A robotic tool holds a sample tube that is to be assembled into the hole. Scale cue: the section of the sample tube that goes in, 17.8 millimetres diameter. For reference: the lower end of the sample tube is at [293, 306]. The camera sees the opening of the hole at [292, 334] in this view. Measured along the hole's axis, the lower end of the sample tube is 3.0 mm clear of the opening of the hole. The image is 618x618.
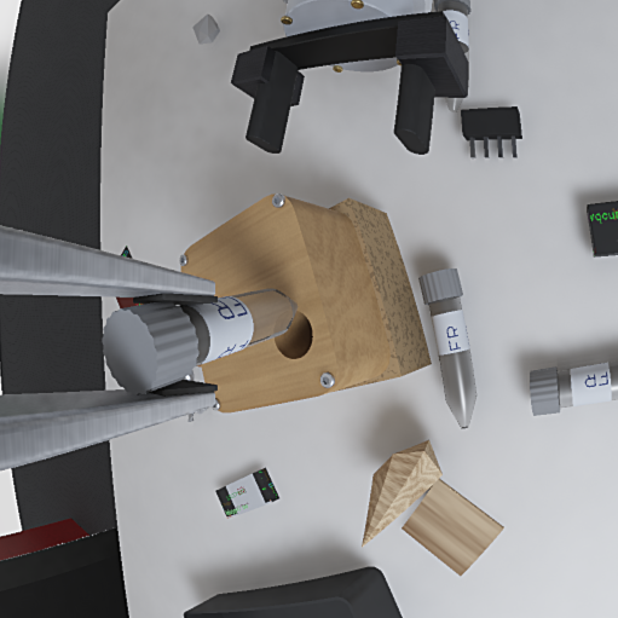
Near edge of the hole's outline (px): [312, 333]
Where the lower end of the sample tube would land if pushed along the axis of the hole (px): [297, 306]
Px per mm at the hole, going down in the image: 2.5
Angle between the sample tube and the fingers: 14.7°
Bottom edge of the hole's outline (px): [294, 359]
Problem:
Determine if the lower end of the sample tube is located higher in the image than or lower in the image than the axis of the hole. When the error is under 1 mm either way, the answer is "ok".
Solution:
Higher
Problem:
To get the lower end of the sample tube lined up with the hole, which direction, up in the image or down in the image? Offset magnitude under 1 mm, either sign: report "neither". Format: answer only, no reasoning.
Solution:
Down
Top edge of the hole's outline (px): [290, 309]
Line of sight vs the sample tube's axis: 30.6°
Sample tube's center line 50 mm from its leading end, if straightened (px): [196, 309]
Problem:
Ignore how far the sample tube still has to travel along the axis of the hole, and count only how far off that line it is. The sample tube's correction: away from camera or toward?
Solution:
Away from the camera.
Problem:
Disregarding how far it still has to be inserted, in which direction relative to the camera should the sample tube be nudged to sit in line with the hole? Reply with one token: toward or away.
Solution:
away
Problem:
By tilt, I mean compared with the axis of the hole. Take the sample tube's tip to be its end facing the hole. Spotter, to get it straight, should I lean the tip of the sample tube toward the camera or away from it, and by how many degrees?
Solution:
Toward the camera, 6.6°
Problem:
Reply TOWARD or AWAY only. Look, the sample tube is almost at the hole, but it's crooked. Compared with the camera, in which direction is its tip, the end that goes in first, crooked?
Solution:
AWAY
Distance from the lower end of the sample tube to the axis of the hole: 0.0117 m
